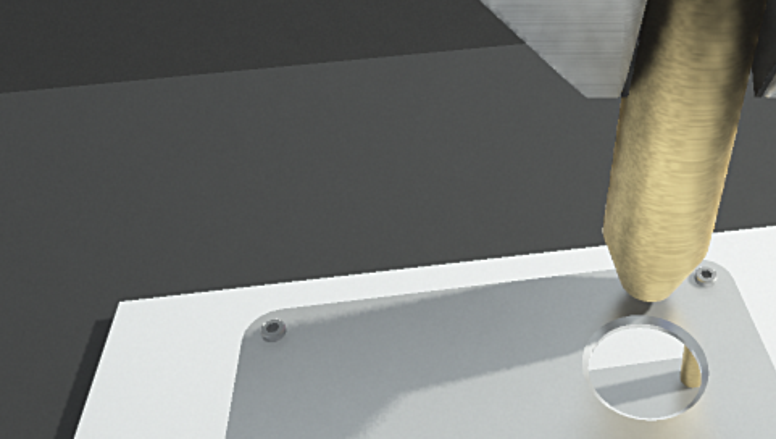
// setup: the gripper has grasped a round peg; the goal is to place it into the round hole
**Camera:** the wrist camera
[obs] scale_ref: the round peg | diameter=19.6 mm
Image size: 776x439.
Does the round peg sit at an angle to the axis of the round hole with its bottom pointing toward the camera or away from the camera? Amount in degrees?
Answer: 0°
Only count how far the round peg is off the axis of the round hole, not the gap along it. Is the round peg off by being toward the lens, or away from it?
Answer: Away from the lens, 16 mm.
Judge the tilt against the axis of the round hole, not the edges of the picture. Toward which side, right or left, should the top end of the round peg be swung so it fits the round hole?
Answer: left
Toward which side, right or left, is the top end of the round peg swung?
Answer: right
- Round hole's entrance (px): (645, 364)
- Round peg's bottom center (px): (647, 279)
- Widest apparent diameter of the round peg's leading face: 57 px
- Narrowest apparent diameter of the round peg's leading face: 41 px
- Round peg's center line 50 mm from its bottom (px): (689, 59)
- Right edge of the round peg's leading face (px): (675, 284)
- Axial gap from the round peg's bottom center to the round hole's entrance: 4 mm
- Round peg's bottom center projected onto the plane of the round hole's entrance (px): (646, 294)
